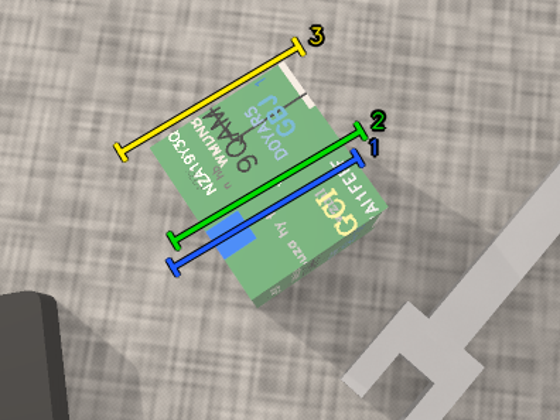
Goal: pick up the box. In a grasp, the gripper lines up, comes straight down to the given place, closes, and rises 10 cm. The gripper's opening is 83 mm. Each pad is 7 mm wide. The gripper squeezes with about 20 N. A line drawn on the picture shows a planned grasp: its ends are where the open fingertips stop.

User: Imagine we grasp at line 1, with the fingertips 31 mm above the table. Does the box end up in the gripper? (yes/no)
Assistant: yes
